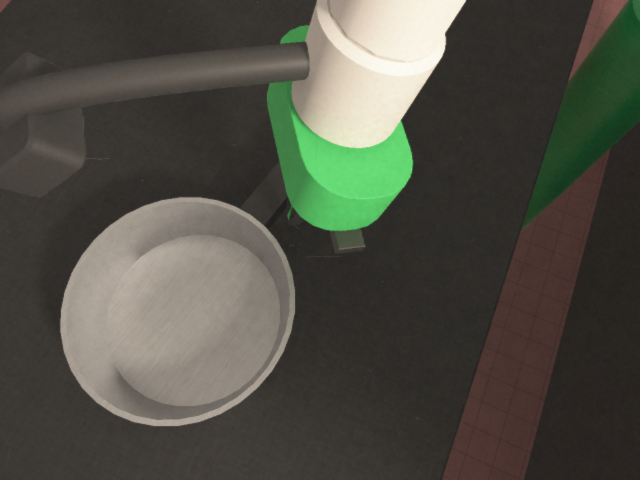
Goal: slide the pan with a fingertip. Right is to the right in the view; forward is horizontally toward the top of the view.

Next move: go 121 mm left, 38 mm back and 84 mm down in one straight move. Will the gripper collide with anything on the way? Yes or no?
Yes
